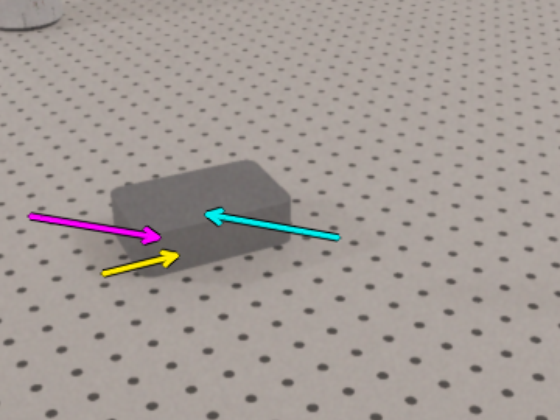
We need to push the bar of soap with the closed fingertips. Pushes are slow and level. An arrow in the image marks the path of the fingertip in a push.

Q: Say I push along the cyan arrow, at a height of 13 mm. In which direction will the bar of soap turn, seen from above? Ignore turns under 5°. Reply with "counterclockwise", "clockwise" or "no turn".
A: counterclockwise
